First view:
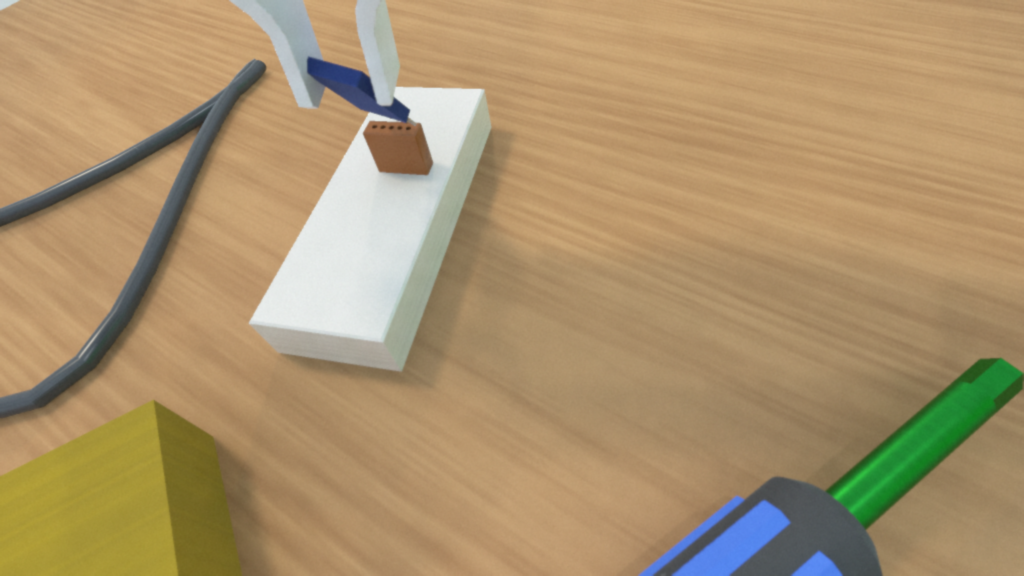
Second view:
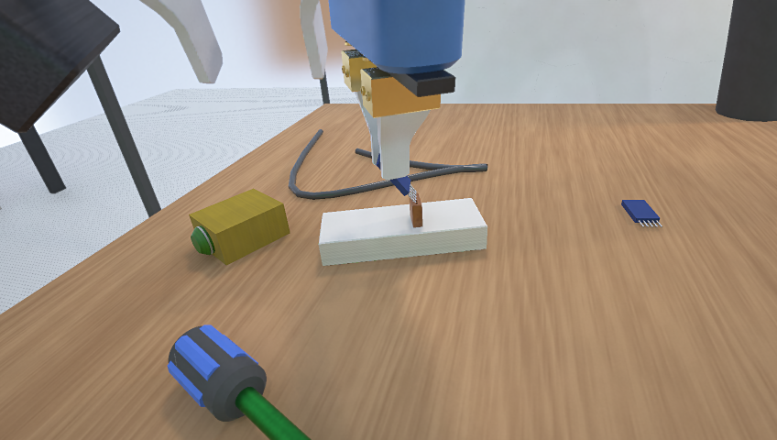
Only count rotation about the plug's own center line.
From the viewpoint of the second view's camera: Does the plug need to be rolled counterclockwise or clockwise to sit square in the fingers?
counterclockwise
